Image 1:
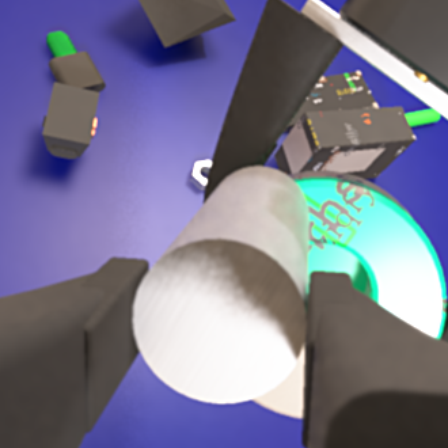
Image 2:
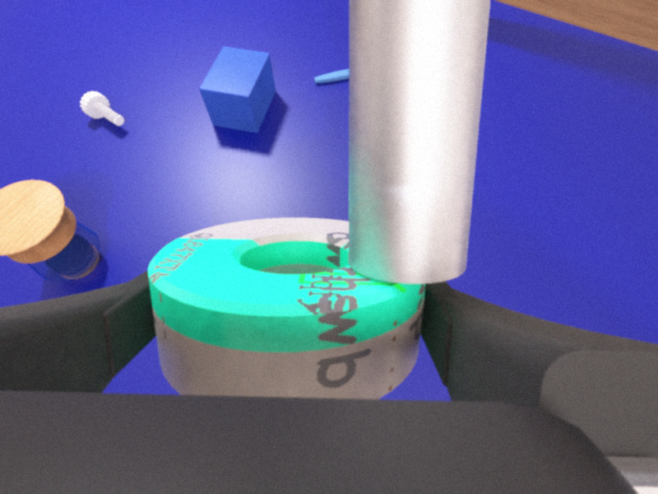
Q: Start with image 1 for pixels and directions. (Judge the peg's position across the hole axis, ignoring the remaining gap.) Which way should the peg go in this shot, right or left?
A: It should go right.

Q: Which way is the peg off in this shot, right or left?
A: It's off to the left.

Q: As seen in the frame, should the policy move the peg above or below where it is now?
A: Below

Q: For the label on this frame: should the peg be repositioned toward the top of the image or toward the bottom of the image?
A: Bottom

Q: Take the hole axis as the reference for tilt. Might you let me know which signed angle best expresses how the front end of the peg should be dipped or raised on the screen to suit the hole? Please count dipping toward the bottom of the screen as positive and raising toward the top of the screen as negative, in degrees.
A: +2°

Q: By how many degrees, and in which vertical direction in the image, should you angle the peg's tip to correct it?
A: 2° down

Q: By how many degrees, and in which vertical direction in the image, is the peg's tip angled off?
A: 2° up
